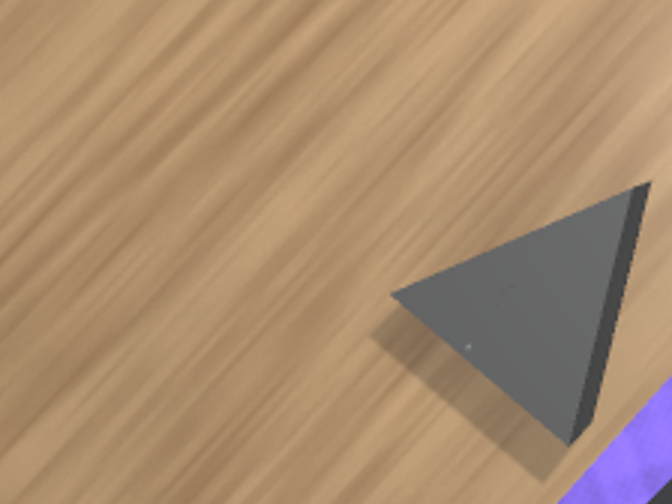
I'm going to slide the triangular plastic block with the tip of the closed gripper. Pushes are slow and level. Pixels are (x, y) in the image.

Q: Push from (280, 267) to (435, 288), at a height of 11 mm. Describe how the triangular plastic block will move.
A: It slides along with almost no turn.
